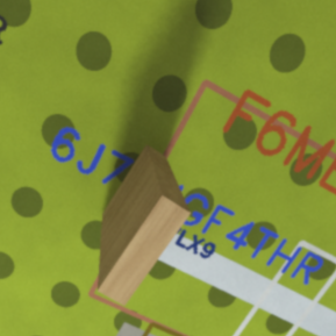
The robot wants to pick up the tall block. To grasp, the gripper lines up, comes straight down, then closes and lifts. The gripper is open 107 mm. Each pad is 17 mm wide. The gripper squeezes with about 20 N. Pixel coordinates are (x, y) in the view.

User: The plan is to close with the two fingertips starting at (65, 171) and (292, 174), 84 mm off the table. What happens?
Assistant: A finger catches its edge, and pushes it aside.
